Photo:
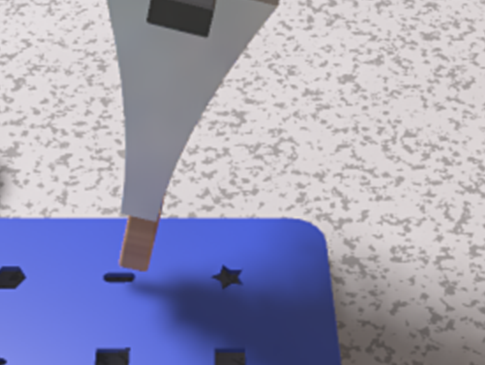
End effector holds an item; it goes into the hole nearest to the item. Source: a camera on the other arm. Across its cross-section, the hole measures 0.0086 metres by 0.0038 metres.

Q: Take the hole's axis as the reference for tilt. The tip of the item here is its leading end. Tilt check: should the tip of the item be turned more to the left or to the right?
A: right

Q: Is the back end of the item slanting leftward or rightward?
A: It slants rightward.

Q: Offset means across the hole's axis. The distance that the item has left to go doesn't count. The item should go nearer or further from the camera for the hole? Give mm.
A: Further, 1.8 mm.

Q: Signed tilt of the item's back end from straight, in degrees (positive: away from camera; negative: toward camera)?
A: +6.1°

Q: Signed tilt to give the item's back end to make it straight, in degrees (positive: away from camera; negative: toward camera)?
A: -6.1°

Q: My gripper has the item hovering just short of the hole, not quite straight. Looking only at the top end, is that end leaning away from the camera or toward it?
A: Away from the camera.

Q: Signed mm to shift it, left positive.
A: 3.9 mm

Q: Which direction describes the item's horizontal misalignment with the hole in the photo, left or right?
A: Right
